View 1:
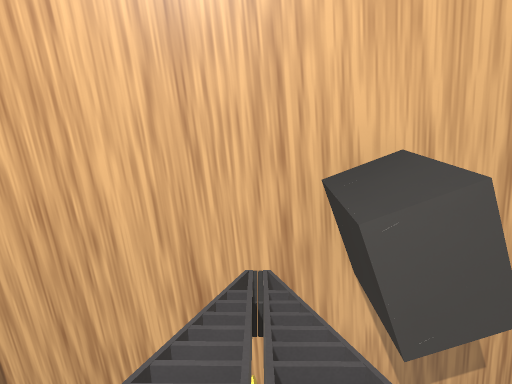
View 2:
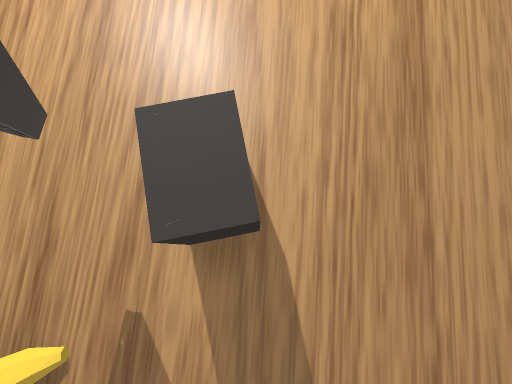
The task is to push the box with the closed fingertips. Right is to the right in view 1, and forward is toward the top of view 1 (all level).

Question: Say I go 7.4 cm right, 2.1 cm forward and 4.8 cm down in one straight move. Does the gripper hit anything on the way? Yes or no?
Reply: Yes
